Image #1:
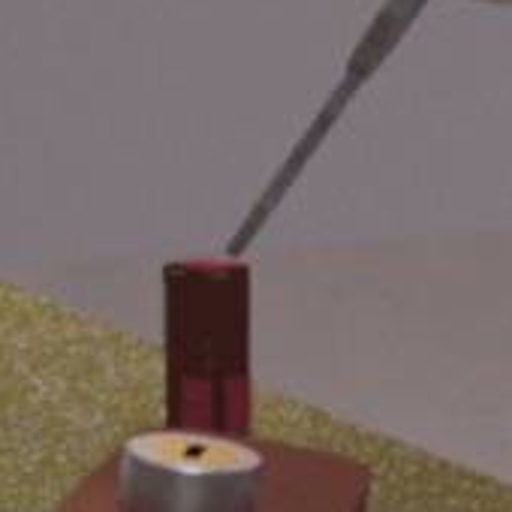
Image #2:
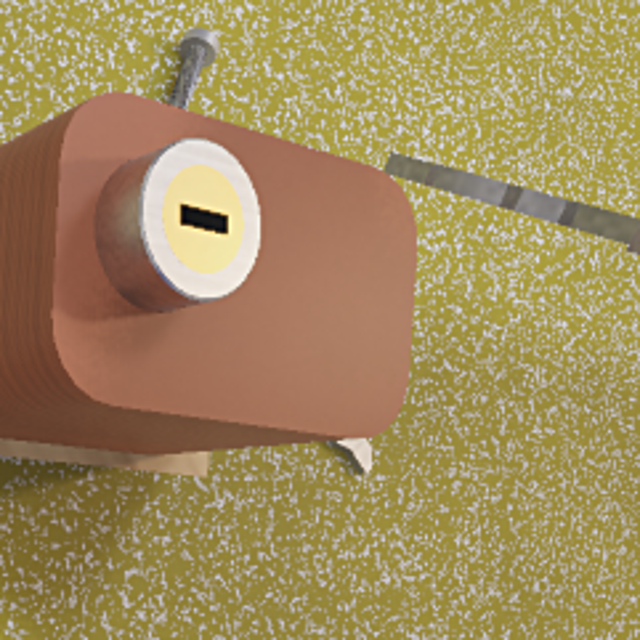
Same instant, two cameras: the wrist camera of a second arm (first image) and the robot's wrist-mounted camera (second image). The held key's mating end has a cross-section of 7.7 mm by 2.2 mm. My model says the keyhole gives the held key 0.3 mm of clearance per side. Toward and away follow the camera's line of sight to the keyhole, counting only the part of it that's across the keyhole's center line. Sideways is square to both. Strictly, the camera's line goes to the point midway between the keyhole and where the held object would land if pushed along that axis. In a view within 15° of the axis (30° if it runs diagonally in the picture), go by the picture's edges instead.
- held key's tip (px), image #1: (231, 254)
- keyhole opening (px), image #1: (194, 451)
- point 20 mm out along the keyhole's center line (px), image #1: (213, 325)
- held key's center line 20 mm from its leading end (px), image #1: (306, 146)
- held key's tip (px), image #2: (394, 164)
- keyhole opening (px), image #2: (203, 219)
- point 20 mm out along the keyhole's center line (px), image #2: (320, 181)
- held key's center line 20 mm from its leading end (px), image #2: (542, 206)
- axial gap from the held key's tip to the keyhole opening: 31 mm
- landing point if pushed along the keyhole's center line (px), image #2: (198, 227)
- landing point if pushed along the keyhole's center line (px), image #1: (200, 454)
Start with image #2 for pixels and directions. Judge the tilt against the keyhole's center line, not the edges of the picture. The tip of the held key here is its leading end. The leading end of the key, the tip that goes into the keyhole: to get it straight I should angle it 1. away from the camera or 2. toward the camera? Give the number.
2
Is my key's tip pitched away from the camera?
Yes.
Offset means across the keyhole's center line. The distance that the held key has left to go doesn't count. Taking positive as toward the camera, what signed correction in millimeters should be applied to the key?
-1 mm
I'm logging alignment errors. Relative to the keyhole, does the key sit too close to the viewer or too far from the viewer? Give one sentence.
It sits too close to the viewer.
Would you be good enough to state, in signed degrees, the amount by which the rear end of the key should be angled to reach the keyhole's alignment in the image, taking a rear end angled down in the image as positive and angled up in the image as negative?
-23°
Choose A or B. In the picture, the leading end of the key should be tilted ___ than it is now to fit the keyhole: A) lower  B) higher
A
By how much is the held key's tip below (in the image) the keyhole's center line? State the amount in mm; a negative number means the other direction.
1
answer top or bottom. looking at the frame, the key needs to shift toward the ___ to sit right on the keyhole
top
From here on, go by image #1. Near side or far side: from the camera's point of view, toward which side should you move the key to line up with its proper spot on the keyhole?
Far side
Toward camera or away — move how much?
1 mm away from the camera.
